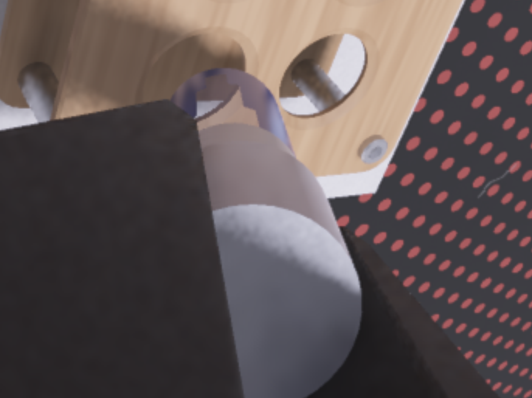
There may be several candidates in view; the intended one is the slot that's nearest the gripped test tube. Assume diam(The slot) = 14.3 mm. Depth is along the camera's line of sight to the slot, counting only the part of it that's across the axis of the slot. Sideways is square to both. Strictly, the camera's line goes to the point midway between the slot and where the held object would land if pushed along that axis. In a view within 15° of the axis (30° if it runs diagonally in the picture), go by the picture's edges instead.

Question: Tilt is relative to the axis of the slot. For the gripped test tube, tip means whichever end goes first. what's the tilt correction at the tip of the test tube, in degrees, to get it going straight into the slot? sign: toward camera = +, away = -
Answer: +33°
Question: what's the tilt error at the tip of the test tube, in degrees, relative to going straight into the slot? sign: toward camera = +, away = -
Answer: -33°
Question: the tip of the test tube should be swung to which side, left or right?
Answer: left
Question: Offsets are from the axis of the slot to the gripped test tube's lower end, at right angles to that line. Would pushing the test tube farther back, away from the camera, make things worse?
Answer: No
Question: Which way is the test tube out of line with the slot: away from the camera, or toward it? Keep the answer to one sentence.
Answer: It is out of line toward the camera.
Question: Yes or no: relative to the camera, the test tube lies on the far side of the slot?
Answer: No
